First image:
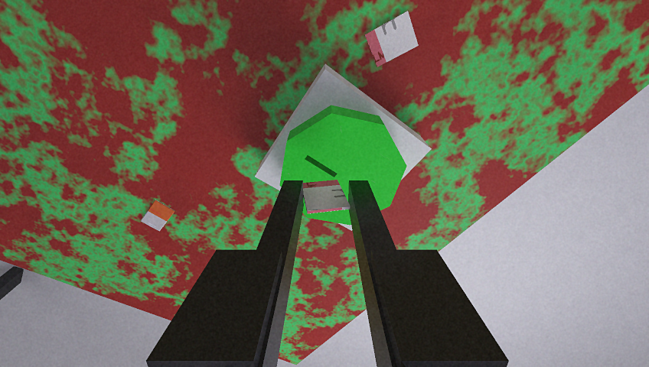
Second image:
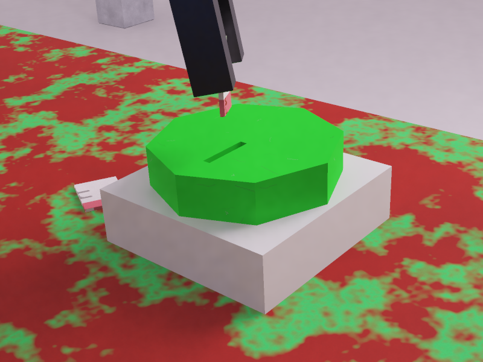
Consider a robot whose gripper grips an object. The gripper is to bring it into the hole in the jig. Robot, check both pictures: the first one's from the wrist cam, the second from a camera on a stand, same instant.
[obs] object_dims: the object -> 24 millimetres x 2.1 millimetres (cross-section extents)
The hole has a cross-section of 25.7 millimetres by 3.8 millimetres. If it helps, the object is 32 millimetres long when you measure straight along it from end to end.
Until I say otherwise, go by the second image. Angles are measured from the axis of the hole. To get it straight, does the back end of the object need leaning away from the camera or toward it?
Toward the camera
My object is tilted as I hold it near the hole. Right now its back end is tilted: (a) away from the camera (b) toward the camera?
a
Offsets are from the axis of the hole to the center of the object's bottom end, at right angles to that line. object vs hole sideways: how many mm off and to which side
1.4 mm, right
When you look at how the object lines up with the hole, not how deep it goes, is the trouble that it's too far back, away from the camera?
No
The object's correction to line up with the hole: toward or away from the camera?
Away
